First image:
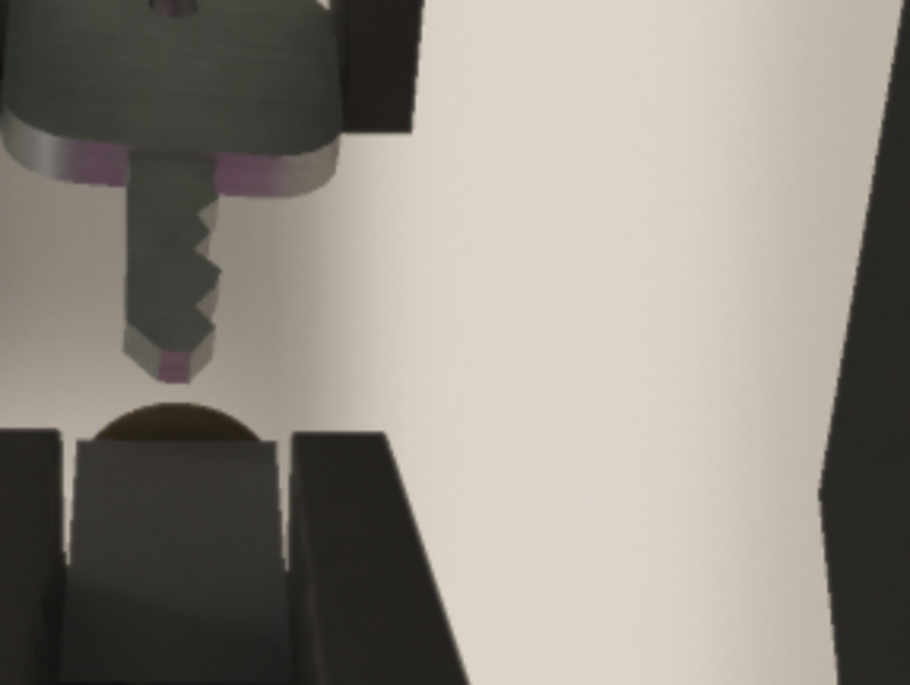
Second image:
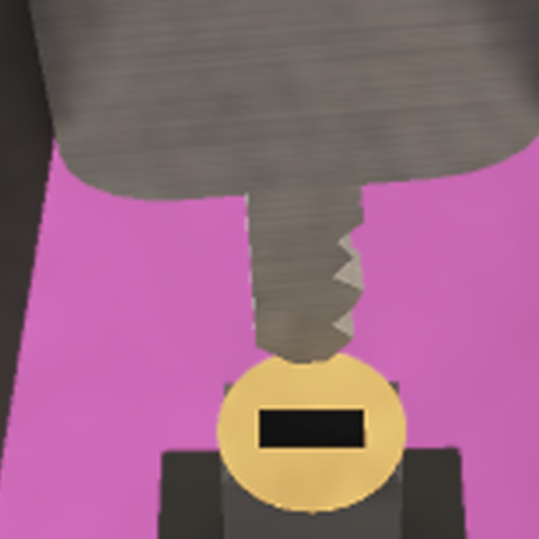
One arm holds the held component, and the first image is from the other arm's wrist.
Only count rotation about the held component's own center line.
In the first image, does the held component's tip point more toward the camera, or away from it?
toward

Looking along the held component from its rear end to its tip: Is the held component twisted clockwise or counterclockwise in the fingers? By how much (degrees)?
counterclockwise, 5°
